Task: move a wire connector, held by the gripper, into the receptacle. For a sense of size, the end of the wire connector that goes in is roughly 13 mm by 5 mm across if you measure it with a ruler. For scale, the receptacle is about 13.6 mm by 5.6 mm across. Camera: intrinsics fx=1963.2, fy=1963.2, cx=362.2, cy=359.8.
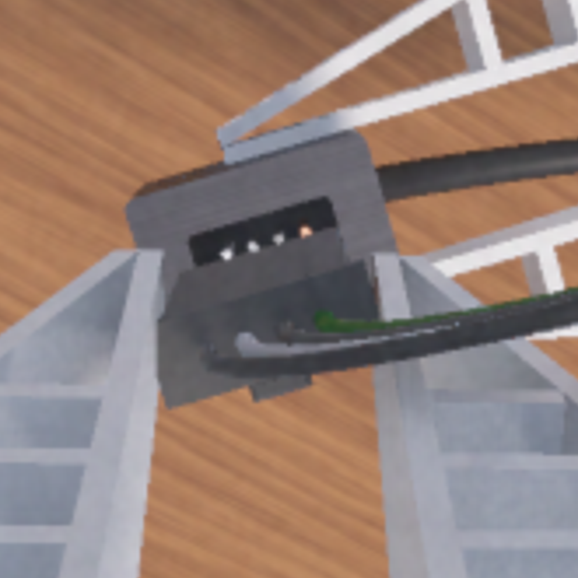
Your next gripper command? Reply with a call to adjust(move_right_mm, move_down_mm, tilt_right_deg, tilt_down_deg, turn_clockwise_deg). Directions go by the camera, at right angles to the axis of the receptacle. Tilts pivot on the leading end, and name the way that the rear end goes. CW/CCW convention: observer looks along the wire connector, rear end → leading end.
adjust(0.0, -0.1, 0, 0, 0)
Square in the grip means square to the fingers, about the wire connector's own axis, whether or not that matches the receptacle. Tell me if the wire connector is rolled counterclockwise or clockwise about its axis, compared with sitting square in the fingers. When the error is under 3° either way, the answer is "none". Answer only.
Counterclockwise
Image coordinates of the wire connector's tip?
[266, 280]
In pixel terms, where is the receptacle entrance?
[266, 244]
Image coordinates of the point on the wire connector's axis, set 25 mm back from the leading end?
[265, 325]
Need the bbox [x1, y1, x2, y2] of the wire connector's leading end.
[176, 225, 356, 334]
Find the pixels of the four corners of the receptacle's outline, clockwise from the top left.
[185, 236], [329, 194], [346, 252], [203, 295]
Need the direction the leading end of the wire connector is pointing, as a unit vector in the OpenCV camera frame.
[-0.05, -0.16, 0.99]
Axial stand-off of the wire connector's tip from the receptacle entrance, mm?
Can't tell exactly when looking along the axis: roughly 13 to 32 mm. A side view would settle it.
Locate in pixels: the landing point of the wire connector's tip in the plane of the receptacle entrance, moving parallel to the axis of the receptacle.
[266, 245]
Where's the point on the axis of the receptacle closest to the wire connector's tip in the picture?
[266, 279]
